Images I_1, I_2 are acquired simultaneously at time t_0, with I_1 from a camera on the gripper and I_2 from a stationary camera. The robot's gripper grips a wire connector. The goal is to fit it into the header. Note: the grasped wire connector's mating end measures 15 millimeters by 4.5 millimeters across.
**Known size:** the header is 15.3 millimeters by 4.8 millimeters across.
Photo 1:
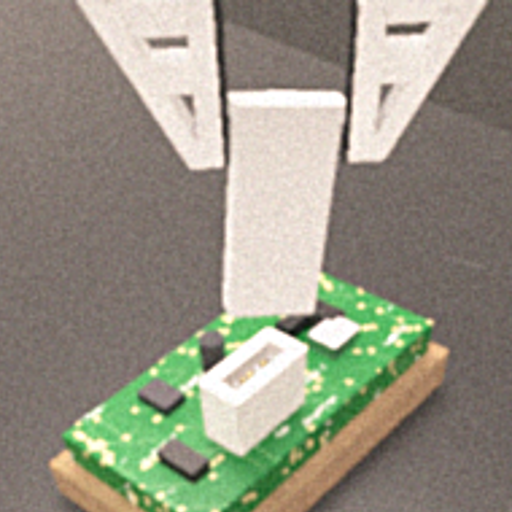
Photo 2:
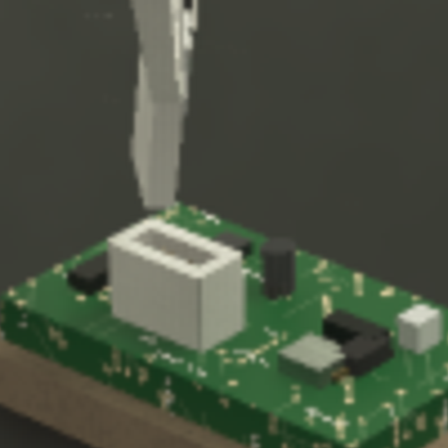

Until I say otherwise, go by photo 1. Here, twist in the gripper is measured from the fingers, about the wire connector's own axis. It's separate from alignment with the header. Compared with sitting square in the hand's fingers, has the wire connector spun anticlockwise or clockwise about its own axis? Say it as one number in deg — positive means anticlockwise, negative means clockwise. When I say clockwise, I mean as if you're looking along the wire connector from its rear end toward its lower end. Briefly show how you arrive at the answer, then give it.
Across its lower end, its midline runs from [225, 311] to [309, 307]
Square in the fingers, that would run from [225, 306] to [311, 313]
So it's rolled about 14° anticlockwise
Answer: 14

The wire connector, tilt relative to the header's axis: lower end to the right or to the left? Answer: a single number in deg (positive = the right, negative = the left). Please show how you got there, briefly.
Lower end at [268, 309]
20 mm back along its center line: [280, 177]
If it were straight, that would be at [265, 185]
The difference has a component of 16.1 px to the right
At about 6.73 px/mm, that's 16.1 / 6.73 = 2.4 mm
Its rear end leans asin(2.4 / 20) = 7° that way, so its lower end points to the left
Answer: -7

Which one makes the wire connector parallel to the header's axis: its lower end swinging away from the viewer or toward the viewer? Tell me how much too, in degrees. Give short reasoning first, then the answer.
If it were straight, the wire connector would be seen about 56° from end-on
It's seen about 63° from end-on
Its rear end leans 63 - 56 = 7° away from the viewer, so its lower end points toward the viewer
Answer: 7° away

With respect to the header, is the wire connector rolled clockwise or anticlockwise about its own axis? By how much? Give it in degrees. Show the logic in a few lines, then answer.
Across its lower end, its midline runs from [225, 311] to [309, 307]
Matched to the header, that would run from [239, 324] to [295, 295]
So it's rolled about 36° clockwise
Answer: 36° clockwise

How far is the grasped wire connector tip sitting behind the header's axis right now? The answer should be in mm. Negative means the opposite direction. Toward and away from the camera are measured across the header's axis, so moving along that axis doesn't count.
-2.8

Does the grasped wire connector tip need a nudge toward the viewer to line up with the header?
No
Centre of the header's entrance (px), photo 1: [253, 364]
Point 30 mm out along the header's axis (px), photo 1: [245, 198]
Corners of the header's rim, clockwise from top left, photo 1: [217, 380], [269, 339], [288, 349], [235, 391]
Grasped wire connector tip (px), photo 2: [152, 181]
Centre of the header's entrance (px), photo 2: [174, 247]
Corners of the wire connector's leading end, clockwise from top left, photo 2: [131, 155], [160, 153], [174, 208], [145, 210]
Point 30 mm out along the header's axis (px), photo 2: [167, 73]
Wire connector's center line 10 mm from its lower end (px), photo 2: [157, 126]
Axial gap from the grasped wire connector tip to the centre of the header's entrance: 13.2 mm
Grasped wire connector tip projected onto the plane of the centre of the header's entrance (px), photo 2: [156, 257]
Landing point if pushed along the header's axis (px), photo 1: [269, 373]
